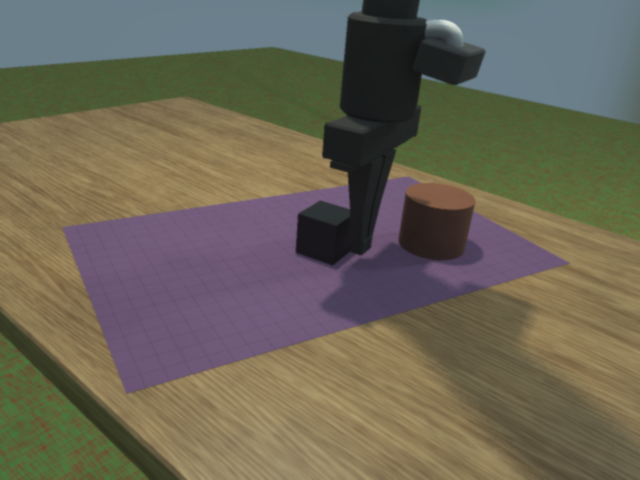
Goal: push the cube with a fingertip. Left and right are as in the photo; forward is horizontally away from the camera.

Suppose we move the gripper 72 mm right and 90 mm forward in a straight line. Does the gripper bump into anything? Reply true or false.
true
